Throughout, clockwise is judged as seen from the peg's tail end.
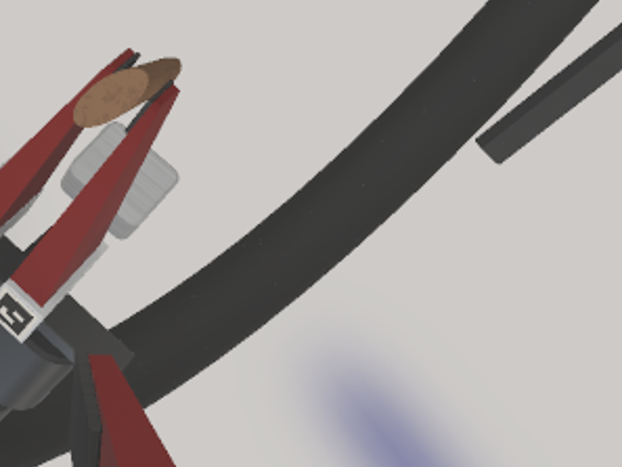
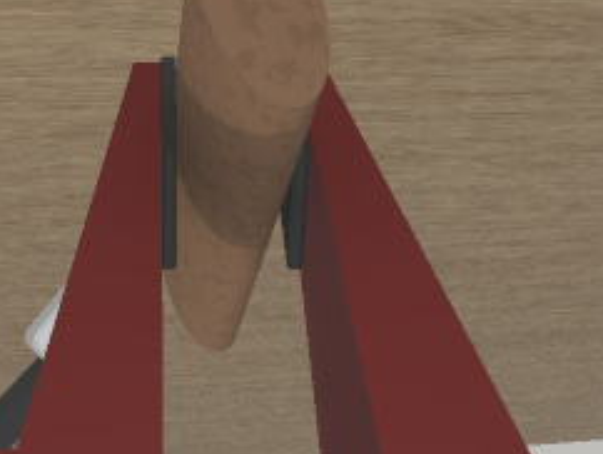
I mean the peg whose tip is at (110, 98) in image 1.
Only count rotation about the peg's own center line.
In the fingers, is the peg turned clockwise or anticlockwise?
anticlockwise
